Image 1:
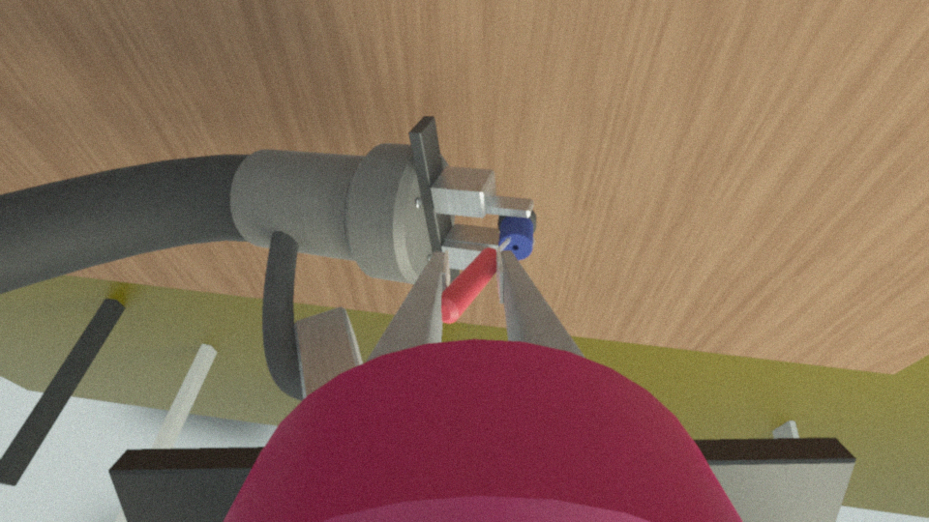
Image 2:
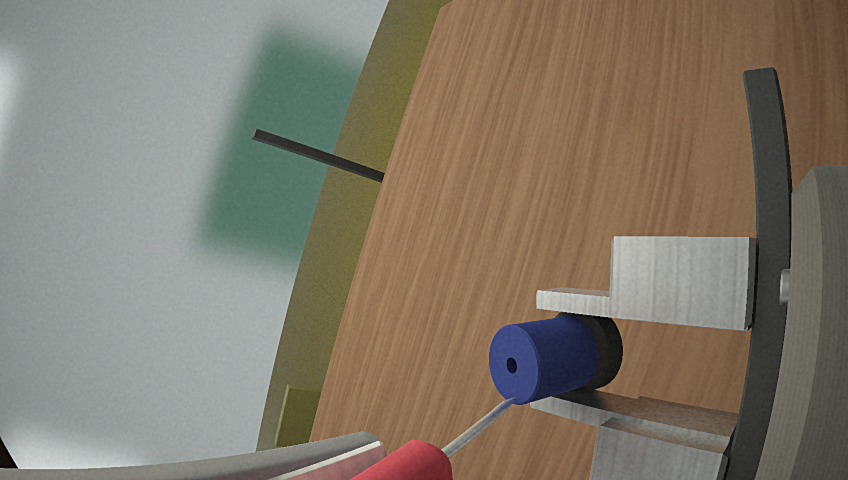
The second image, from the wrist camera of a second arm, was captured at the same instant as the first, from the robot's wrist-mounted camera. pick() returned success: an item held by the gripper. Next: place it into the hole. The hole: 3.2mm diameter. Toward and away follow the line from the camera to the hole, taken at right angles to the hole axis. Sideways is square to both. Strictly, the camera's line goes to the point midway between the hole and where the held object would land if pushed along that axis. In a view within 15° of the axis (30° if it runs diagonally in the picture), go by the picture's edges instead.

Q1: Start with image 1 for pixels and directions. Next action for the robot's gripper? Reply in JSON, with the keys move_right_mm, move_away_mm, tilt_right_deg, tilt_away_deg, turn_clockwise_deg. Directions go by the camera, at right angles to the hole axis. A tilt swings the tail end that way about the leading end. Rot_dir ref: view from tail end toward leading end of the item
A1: {"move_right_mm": 2.5, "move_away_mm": 5.6, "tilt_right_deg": 17, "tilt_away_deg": 12, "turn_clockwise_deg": 0}

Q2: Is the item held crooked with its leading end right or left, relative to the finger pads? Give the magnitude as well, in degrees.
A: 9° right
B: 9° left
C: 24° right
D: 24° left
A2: C

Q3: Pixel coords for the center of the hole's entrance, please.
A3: x=515, y=247

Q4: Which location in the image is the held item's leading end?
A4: x=510, y=237

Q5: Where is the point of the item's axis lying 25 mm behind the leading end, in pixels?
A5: x=489, y=260

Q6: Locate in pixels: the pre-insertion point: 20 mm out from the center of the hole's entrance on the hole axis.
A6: x=513, y=276

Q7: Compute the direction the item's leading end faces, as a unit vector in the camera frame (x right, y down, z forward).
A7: [0.41, -0.41, 0.81]

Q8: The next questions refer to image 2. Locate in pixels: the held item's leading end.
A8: x=515, y=397

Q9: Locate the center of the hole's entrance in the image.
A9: x=511, y=365

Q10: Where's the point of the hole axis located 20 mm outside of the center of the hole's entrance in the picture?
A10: x=415, y=383

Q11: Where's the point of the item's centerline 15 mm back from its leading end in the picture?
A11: x=463, y=440

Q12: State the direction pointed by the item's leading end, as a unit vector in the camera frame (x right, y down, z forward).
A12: [0.70, -0.23, 0.67]

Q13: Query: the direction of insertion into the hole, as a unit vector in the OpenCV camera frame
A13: [0.89, 0.00, 0.46]

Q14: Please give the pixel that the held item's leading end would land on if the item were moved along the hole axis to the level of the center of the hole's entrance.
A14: x=516, y=397

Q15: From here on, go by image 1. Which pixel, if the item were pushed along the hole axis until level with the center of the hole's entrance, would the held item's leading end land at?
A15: x=510, y=237
